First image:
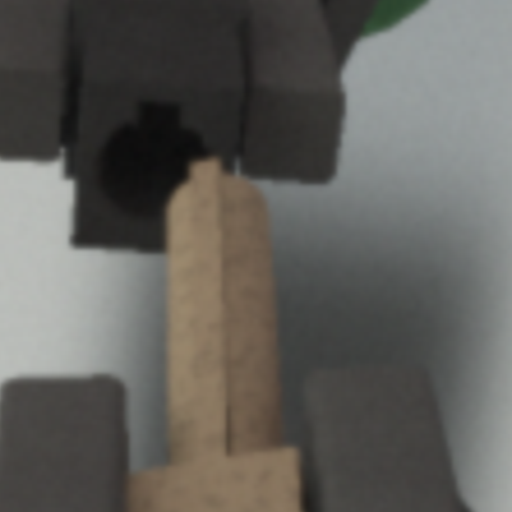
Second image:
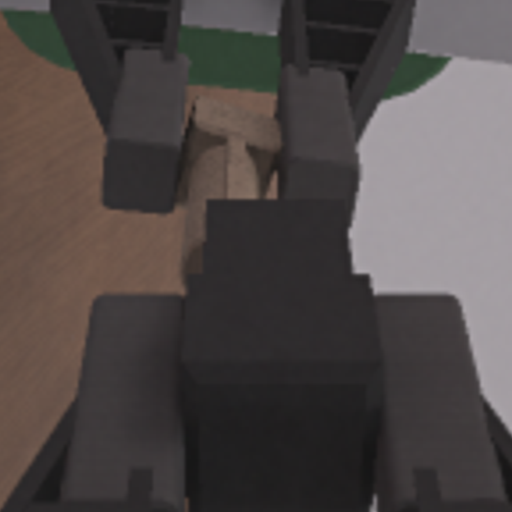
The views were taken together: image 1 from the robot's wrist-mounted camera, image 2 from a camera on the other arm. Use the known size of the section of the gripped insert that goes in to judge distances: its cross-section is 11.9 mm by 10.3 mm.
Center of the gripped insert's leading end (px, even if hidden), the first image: (218, 210)
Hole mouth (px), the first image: (155, 171)
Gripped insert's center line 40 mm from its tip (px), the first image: (227, 494)
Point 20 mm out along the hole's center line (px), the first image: (156, 263)
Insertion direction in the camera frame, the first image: [-0.02, -0.58, 0.82]
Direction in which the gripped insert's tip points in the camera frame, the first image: [0.00, -0.72, 0.70]
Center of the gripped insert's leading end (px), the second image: (220, 272)
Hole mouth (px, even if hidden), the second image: (274, 268)
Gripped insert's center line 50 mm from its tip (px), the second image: (224, 163)
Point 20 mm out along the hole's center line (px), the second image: (271, 192)
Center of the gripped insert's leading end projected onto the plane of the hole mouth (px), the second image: (219, 285)
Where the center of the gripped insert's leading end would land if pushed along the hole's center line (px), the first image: (217, 197)

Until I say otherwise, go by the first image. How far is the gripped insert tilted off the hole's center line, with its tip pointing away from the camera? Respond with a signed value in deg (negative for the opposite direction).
-10.5

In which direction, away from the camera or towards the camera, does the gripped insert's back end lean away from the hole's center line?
Away

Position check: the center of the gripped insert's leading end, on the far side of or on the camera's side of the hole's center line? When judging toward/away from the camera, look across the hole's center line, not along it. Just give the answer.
Far side

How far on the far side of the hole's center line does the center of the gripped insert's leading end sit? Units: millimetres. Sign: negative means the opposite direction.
3

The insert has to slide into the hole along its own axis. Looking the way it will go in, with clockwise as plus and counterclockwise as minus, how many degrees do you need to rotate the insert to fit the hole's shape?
+18.2°
